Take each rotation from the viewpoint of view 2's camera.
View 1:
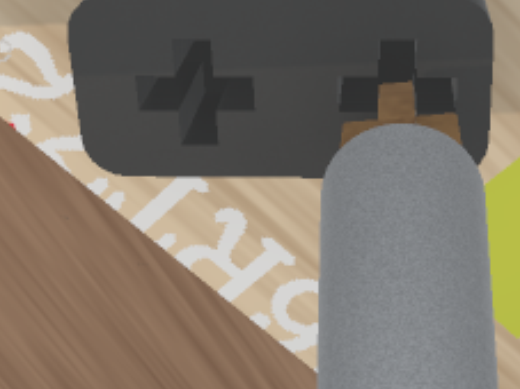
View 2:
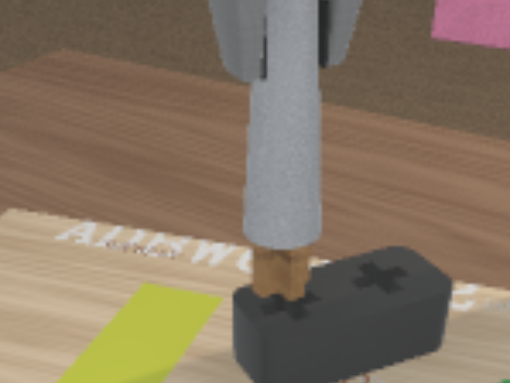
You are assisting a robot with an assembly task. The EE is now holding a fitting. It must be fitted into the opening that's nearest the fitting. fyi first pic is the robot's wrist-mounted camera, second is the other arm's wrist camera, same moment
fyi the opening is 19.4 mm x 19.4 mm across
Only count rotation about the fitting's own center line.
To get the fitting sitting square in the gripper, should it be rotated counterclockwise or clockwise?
Clockwise
